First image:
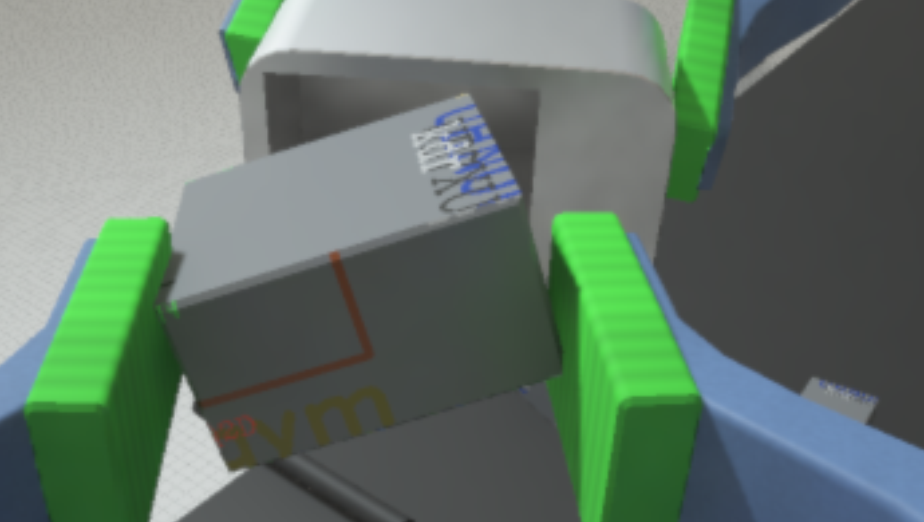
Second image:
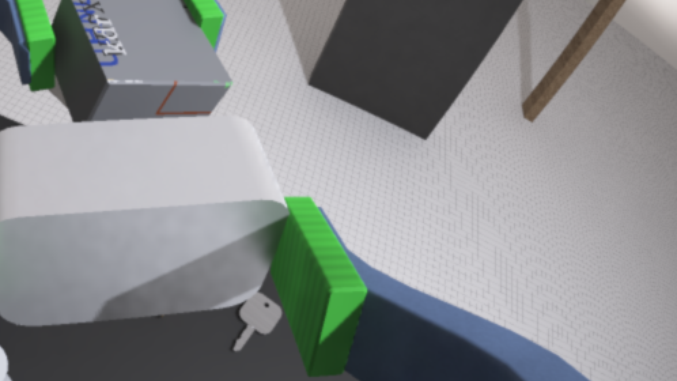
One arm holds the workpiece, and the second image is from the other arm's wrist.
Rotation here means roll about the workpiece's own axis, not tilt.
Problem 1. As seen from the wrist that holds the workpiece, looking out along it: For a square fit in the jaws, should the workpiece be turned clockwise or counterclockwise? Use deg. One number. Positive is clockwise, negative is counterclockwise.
+17
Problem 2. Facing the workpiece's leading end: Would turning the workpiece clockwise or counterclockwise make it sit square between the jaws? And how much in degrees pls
counterclockwise, 17 degrees
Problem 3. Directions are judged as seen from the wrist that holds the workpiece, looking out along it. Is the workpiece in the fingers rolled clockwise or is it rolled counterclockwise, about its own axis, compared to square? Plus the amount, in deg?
counterclockwise, 17 degrees
